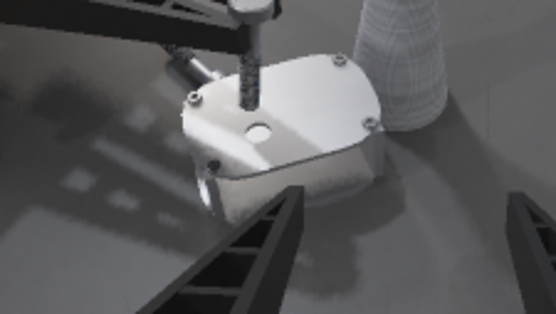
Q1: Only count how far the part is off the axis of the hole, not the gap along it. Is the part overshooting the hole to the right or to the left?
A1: left

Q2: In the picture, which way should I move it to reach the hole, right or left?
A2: right

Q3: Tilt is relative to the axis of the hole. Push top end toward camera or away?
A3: toward

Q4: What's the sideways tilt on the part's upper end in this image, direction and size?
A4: Right, 7°

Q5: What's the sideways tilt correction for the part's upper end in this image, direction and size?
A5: Left, 7°
